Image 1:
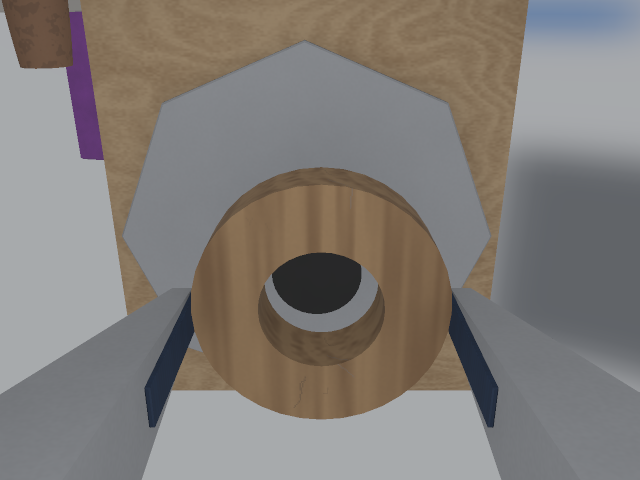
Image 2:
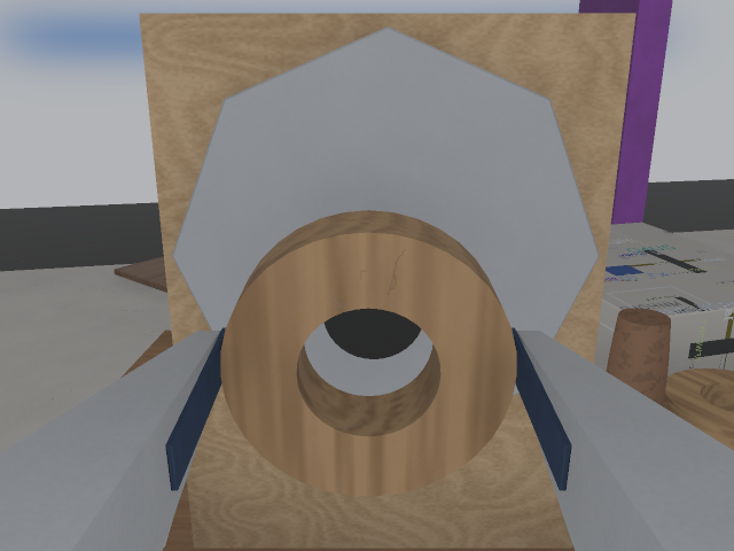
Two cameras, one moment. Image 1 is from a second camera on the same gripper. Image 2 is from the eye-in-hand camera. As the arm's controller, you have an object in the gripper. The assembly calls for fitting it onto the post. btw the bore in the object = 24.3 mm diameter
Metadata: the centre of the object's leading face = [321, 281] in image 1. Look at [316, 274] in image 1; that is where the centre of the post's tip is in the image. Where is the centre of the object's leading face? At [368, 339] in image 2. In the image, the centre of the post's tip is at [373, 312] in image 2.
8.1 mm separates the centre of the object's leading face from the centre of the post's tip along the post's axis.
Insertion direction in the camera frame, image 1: [0.00, -0.39, 0.92]

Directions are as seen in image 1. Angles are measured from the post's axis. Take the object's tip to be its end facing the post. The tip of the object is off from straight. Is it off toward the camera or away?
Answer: away

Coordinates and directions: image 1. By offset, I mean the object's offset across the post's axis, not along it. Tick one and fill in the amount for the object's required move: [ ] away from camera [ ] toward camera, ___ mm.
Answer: Away from camera, 2.3 mm
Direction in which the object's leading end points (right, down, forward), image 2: [0.00, -0.36, 0.93]
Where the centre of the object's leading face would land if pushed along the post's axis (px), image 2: [368, 323]
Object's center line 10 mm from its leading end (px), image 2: [368, 364]
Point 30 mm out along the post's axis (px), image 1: [315, 347]
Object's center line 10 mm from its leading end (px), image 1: [321, 302]
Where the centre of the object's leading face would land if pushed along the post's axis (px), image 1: [321, 265]
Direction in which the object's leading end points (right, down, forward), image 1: [0.00, -0.36, 0.93]
